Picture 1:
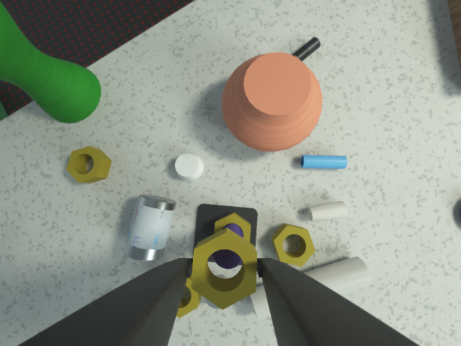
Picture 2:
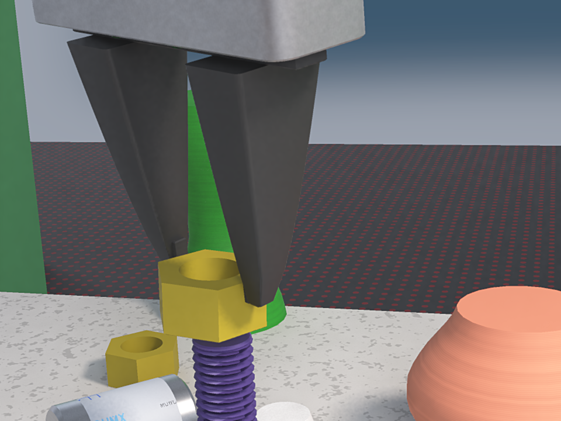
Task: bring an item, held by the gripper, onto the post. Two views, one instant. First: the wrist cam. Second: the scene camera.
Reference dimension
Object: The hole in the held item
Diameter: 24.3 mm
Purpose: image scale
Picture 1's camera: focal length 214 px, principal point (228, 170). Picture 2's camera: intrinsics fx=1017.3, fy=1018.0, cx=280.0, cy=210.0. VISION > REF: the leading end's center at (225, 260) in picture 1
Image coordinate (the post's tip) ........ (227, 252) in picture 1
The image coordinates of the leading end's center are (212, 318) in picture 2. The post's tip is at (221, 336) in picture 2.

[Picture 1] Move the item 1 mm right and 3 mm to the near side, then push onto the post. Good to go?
Not yet. Swing the item's rear end 3° left, pivoting on its leading end. Then make that move, and push it straight on.
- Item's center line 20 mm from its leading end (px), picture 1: (224, 270)
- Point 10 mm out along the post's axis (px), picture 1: (226, 256)
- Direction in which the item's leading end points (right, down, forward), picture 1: [0.00, 0.12, 0.99]
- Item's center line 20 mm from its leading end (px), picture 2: (211, 269)
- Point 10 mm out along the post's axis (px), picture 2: (220, 311)
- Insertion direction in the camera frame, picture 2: [0.05, 0.96, 0.26]
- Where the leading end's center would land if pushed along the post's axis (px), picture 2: (213, 337)
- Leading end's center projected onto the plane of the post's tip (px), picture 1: (225, 257)
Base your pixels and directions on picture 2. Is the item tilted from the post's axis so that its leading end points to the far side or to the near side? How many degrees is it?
Far side, 2°
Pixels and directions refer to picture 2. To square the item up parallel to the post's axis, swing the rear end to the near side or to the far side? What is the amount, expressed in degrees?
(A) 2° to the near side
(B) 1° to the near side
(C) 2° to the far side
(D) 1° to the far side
C
